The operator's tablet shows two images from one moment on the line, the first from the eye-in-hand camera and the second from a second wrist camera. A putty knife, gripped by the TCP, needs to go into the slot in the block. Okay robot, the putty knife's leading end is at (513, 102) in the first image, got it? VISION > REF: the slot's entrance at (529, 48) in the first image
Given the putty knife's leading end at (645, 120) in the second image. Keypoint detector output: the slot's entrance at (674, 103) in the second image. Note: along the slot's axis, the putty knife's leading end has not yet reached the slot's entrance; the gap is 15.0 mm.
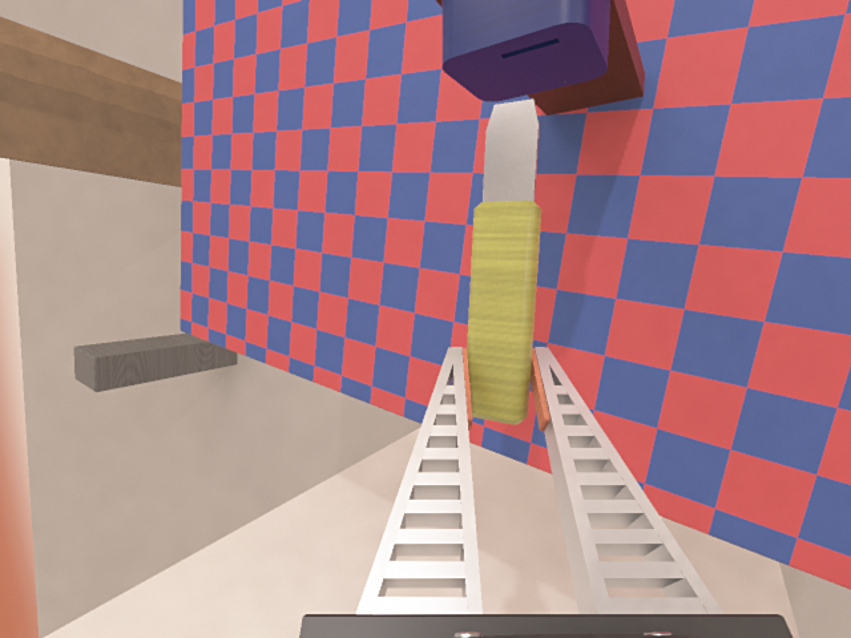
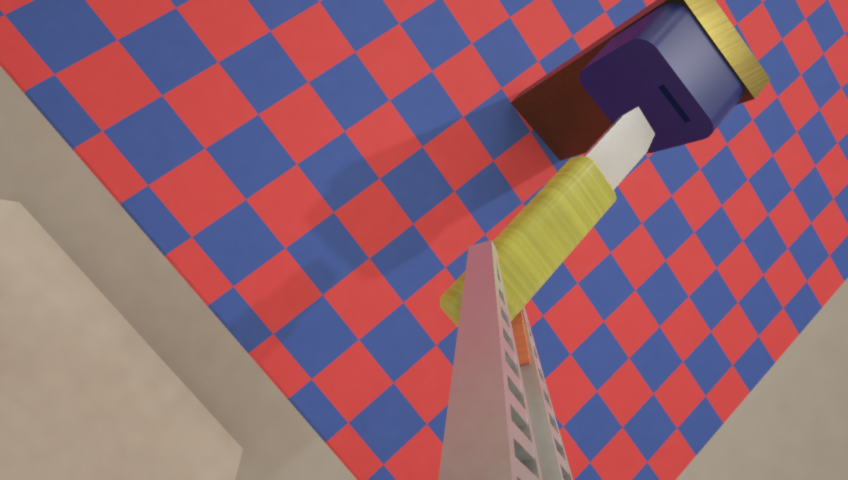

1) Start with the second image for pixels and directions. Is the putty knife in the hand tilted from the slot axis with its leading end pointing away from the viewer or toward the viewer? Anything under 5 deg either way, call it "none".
none
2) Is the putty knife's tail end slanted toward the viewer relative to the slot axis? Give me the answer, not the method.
yes
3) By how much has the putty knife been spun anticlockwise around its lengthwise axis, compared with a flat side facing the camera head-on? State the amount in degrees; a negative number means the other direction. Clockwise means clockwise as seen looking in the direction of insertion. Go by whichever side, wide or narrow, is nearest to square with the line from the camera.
-28
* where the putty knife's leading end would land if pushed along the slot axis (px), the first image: (514, 52)
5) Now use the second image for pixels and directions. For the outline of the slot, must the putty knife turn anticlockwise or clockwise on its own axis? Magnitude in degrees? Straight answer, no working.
6 deg anticlockwise
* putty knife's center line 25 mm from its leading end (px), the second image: (606, 164)
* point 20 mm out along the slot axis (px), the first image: (527, 116)
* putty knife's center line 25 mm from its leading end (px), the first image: (509, 183)
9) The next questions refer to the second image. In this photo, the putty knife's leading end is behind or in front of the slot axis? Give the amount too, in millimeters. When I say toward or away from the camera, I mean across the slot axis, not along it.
2 mm in front
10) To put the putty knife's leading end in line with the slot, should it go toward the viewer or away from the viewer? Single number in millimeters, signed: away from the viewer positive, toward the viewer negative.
2
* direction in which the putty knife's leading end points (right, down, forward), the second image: [0.68, -0.69, 0.25]
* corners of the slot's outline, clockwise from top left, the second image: (657, 87), (663, 84), (691, 120), (685, 122)
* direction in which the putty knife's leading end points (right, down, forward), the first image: [0.04, -0.99, -0.10]
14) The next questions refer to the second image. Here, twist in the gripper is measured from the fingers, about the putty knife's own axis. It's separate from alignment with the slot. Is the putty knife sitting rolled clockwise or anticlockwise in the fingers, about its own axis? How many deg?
27 deg anticlockwise
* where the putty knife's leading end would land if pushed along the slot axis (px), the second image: (668, 94)
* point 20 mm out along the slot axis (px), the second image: (644, 139)
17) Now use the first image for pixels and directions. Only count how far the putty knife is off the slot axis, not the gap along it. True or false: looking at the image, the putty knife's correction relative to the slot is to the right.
True
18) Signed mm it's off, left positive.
4 mm
